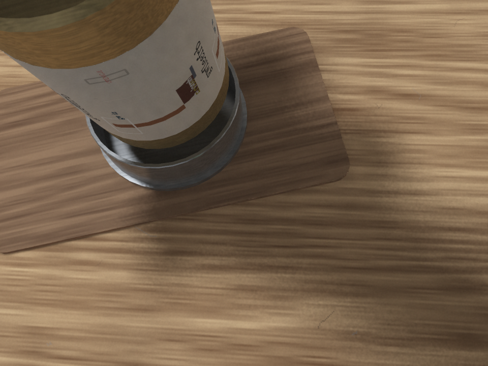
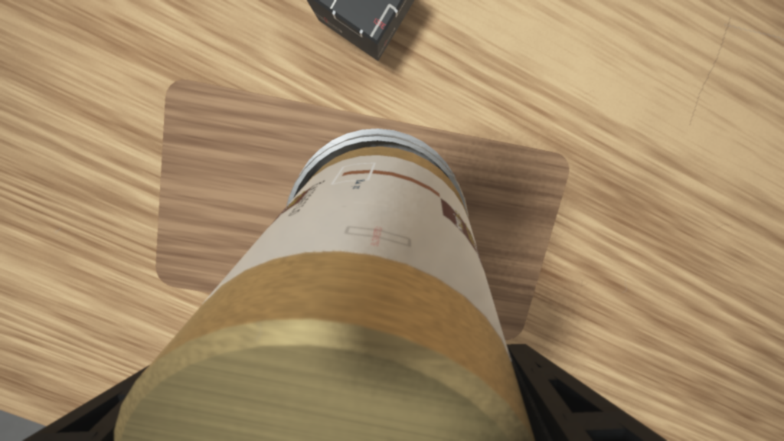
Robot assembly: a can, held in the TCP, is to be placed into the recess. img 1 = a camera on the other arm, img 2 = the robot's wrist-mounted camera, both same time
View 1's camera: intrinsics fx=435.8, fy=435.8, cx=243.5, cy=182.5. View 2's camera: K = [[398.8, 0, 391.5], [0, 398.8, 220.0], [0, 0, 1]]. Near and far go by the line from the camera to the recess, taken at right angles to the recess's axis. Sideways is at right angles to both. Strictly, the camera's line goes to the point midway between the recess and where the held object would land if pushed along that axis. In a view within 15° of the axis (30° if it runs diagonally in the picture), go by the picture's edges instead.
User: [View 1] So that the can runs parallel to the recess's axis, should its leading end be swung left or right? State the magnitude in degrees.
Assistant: Left, 5°
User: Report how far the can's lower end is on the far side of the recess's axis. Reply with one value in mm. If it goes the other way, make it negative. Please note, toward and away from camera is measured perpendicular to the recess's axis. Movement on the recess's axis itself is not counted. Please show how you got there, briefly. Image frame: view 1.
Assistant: View 1: leading end at (159, 82), recess at (161, 95)
View 2: leading end at (381, 229), recess at (377, 229)
Let g be the gap along the axis, d the offset away from view 1's camera, and s the offset to the right in view 1
s ≈ 1.7 mm
In view 1 it looks 5.6 mm out along the axis: 0.58 g + 0.81 d - 0.01 s = 5.6
In view 2 it looks -0.1 mm out along the axis: 0.26 g - 0.96 d - 0.06 s = -0.1
Solving: g = 7.0 mm, d = 1.9 mm
Answer: 1.9
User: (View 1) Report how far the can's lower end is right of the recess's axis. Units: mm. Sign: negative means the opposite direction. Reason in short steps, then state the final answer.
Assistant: Leading end at (159, 82), recess at (161, 95)
Gap along the axis ≈ 7.1 mm
Pushed straight in, it lands at (163, 91)
Its miss has a component of 3.8 px right
Scale that way ≈ 2.21 px/mm
Offset = 3.8 / 2.21 = 1.7 mm
Answer: 1.7
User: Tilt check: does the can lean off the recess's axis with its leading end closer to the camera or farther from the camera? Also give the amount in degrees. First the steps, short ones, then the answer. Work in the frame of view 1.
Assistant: If it were straight, the can would be seen about 37° from end-on
It's seen about 29° from end-on
Its rear end leans 37 - 29 = 8° closer to the camera, so its leading end points farther from the camera
Answer: Farther, 8°
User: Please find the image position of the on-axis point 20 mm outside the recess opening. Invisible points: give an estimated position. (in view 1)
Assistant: (149, 68)
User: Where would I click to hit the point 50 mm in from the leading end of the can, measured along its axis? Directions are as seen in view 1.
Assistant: (116, 18)
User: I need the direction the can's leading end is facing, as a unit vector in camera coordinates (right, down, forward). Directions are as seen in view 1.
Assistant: [0.09, 0.19, 0.98]
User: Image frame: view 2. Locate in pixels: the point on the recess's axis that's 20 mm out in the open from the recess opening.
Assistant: (376, 245)
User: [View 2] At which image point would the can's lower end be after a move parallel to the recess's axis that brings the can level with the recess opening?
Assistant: (381, 224)
